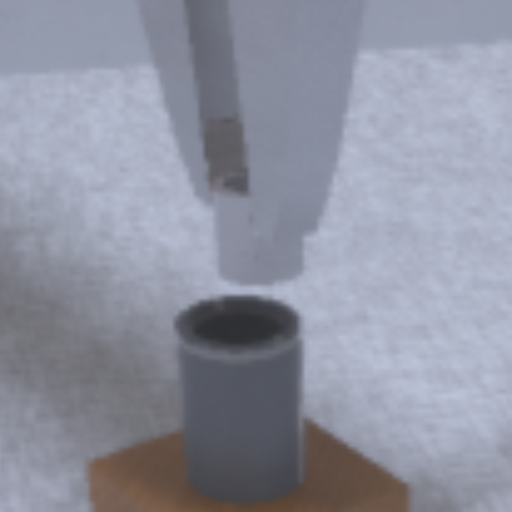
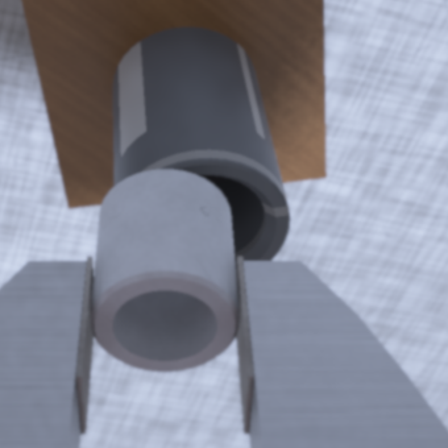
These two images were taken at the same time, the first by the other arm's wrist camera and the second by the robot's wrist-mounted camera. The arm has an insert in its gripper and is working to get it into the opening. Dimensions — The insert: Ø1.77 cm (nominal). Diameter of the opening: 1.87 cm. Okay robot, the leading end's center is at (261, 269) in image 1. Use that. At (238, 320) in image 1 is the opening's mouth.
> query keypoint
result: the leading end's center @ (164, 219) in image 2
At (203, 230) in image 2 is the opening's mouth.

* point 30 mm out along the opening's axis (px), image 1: (229, 176)
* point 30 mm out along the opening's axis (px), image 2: (226, 407)
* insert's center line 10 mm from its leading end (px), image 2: (164, 275)
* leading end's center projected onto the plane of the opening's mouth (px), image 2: (162, 185)
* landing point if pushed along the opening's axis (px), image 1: (262, 300)

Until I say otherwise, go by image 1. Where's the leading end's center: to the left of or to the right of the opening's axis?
right

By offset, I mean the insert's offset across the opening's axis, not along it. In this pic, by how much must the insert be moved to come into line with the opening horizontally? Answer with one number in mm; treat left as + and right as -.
+5.3 mm

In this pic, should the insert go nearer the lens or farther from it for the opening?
Nearer

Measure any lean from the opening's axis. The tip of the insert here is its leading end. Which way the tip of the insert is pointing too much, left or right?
It points too much to the right.

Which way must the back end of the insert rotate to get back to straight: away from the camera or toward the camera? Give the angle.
Toward the camera, 3°
